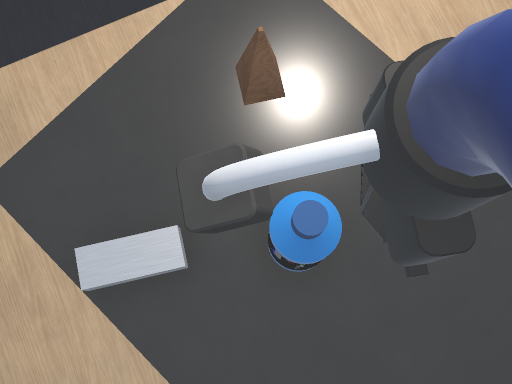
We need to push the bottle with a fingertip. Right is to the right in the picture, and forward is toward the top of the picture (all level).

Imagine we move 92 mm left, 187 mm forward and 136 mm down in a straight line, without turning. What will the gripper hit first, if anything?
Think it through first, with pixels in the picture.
Path of the gripper's tip: (367, 210) to (252, 64)
Height above the table: 145 mm to 9 mm
After 189 mm, a finger hits the pyramid at (258, 31).
Answer: The pyramid
